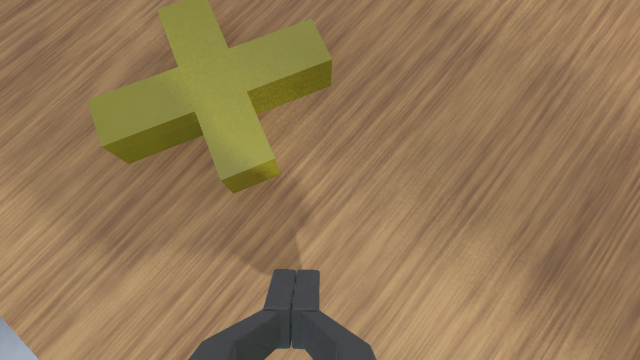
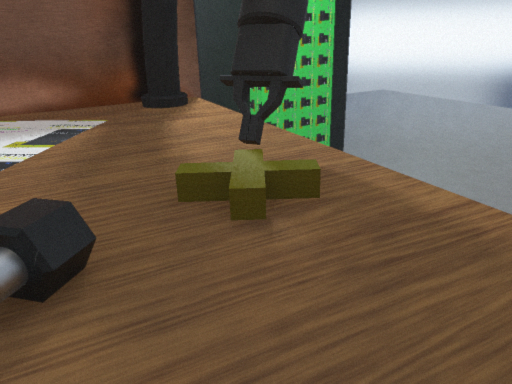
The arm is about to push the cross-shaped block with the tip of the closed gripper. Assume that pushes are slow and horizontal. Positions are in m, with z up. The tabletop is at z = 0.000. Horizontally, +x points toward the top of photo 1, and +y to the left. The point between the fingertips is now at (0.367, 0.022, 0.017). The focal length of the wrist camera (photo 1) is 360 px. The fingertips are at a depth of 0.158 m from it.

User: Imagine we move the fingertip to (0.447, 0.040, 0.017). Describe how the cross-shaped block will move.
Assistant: It slides, and turns counterclockwise by about 10° (seen from above).
